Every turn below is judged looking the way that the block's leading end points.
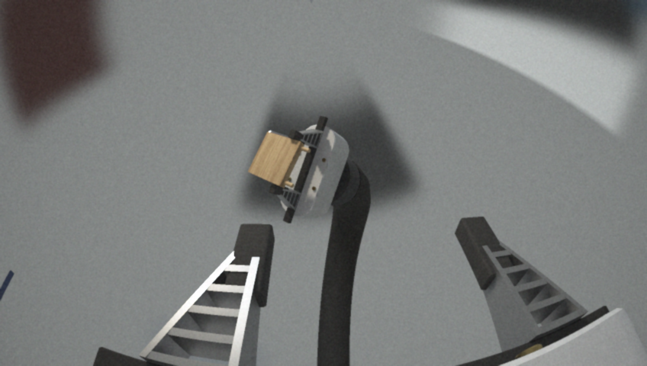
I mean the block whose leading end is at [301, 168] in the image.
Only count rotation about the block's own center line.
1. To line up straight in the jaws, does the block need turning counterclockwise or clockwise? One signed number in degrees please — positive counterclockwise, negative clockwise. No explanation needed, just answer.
-9
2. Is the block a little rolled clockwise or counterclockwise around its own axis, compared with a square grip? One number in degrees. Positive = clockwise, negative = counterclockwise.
-9
